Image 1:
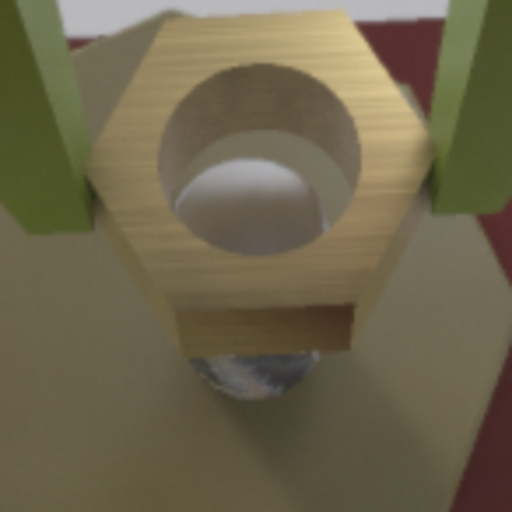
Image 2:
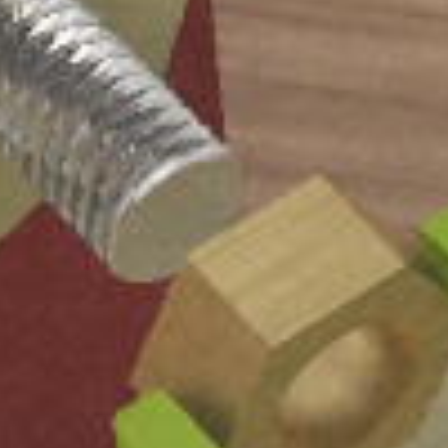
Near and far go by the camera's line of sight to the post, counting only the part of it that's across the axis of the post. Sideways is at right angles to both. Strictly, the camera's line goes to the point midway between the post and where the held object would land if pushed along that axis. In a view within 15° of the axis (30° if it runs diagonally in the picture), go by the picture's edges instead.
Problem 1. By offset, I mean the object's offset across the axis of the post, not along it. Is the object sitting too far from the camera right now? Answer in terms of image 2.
Yes
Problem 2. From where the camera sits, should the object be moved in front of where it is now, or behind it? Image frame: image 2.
in front
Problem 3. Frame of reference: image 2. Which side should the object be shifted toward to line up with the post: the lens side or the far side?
the lens side
